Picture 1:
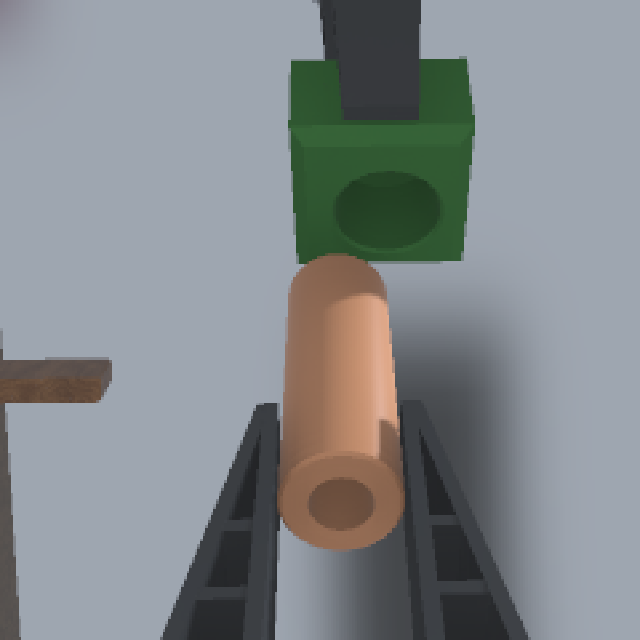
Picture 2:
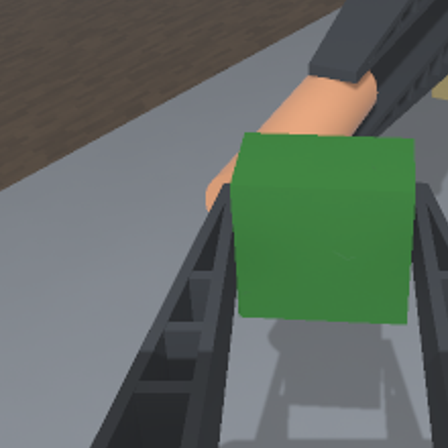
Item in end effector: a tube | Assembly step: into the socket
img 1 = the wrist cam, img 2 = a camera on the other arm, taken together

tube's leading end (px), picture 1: [337, 298]
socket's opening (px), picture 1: [387, 214]
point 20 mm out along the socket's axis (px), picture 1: [392, 312]
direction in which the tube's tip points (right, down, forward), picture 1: [-0.03, -0.54, 0.84]
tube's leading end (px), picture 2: [243, 210]
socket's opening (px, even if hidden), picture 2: [321, 189]
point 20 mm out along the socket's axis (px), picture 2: [329, 130]
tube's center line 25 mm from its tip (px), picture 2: [298, 143]
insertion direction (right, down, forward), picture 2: [-0.07, 0.54, -0.84]
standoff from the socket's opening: 3.7 mm
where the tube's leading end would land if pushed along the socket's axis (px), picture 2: [240, 222]
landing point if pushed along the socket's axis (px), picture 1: [337, 281]
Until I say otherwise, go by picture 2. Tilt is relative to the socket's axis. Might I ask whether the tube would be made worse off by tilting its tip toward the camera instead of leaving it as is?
No
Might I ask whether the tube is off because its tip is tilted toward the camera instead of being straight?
No
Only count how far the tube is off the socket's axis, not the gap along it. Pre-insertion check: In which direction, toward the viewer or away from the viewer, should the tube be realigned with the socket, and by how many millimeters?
Toward the viewer, 10.4 mm
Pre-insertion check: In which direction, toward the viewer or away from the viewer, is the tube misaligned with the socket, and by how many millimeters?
Away from the viewer, 10.4 mm
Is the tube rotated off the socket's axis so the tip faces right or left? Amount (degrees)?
18° left
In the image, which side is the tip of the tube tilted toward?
Left
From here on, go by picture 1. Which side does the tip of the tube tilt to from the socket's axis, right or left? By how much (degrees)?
1° left
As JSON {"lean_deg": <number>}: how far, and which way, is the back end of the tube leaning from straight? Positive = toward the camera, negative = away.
{"lean_deg": 18}
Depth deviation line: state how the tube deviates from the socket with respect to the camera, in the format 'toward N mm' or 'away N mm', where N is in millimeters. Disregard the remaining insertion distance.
away 14.5 mm
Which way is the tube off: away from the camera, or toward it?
away
